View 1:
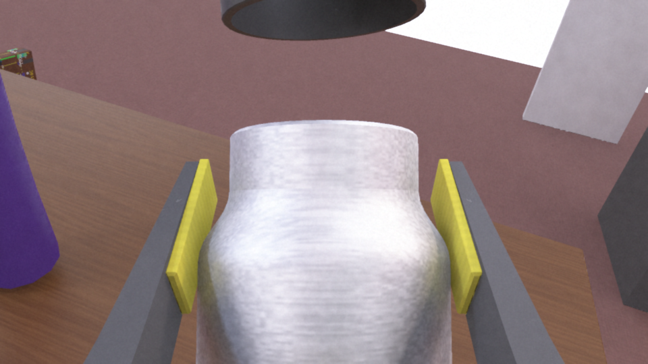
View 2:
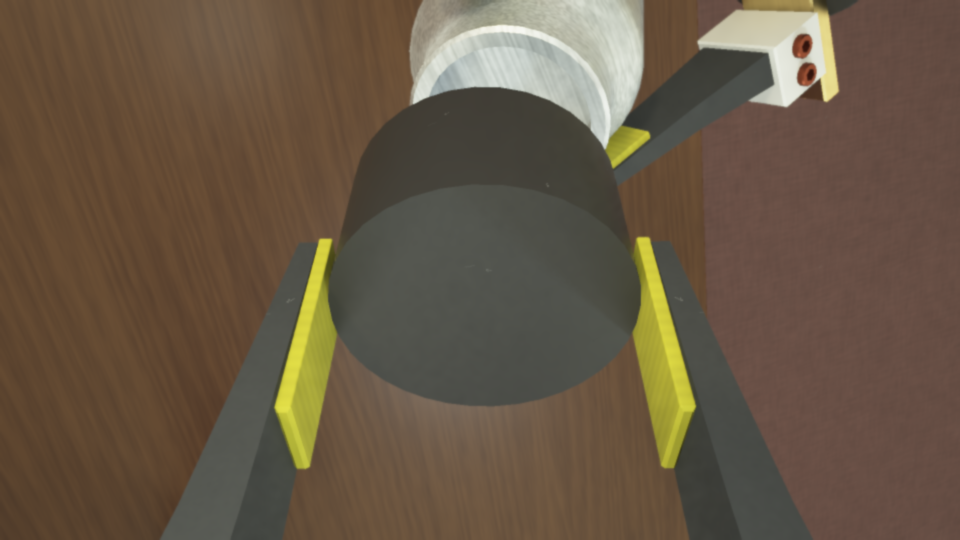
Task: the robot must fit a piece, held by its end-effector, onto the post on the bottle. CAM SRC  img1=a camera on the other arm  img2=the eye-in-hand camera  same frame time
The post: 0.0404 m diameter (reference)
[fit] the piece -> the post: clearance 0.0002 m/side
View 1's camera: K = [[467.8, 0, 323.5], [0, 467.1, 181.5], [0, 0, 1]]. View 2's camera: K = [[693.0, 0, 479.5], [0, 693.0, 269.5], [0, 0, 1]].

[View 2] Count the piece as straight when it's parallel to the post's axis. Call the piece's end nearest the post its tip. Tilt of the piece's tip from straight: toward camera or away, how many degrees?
Away, 2.3°
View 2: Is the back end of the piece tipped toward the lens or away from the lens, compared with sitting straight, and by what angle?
Toward the lens, 2.3°
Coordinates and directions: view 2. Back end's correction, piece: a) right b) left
b
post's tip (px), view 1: (323, 136)
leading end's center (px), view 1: (324, 19)
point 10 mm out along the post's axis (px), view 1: (323, 92)
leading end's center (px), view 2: (484, 205)
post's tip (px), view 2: (507, 126)
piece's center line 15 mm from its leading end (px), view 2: (484, 263)
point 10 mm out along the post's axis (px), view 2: (499, 153)
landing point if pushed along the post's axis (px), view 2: (507, 126)
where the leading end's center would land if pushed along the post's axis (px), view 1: (324, 136)
